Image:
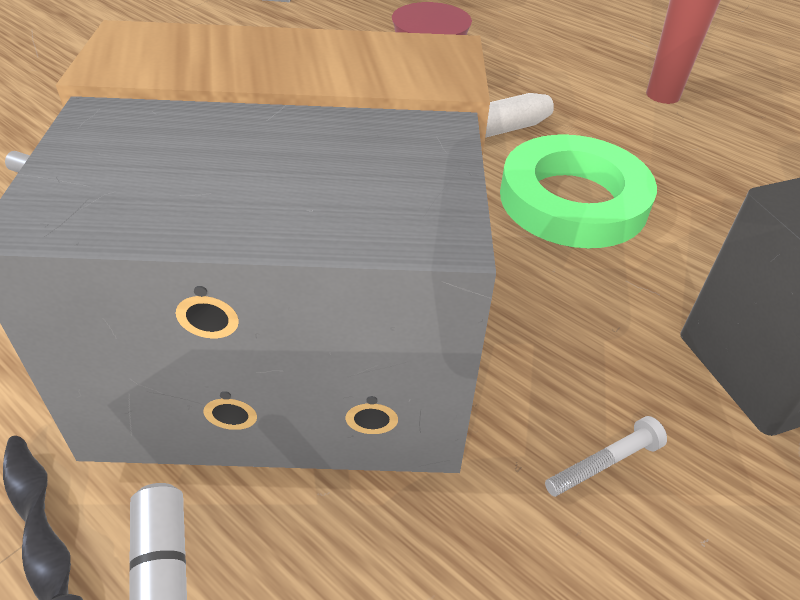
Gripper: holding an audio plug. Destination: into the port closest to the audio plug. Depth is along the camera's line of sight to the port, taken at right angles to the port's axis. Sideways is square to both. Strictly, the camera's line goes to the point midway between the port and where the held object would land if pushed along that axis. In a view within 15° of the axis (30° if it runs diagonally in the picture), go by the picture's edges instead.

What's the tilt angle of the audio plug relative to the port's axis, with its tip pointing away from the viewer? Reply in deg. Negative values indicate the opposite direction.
-2

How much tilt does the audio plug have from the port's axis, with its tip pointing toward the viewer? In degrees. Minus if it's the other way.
+2
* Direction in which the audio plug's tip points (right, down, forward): [-0.22, -0.77, 0.59]
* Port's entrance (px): [207, 317]
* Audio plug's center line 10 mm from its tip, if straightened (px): [134, 567]
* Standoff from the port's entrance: 3.2 cm
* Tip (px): [156, 490]
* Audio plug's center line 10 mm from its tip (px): [158, 569]

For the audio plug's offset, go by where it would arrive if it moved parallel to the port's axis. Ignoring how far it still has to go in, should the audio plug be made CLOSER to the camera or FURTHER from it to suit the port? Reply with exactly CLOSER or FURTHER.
FURTHER

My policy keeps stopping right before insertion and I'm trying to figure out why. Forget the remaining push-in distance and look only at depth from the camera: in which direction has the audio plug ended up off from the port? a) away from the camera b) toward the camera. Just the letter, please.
b

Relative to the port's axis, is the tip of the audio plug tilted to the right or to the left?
Left
